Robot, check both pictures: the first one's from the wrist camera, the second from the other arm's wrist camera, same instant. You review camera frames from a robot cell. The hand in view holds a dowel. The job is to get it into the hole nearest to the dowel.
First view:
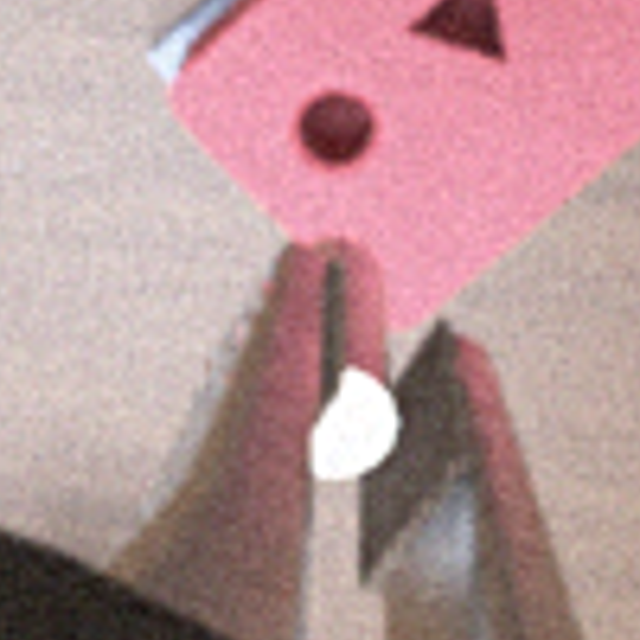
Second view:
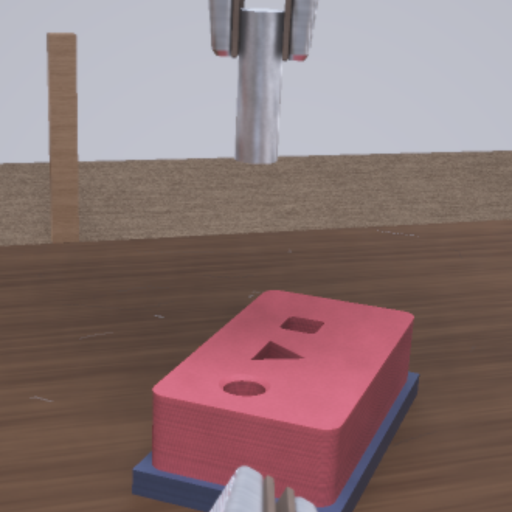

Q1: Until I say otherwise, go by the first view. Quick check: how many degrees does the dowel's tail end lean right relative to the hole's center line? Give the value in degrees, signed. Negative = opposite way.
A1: 0
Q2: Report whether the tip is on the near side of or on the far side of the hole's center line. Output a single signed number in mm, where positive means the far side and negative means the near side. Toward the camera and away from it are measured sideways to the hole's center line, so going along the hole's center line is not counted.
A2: -1
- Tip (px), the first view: (336, 281)
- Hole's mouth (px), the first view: (336, 130)
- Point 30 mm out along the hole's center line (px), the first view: (335, 207)
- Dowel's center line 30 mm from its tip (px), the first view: (334, 414)
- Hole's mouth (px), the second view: (244, 385)
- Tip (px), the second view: (255, 159)
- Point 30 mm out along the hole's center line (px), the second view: (250, 265)
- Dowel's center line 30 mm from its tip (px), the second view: (262, 18)
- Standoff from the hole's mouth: 54 mm
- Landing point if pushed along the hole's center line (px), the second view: (244, 383)
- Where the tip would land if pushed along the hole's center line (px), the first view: (339, 125)
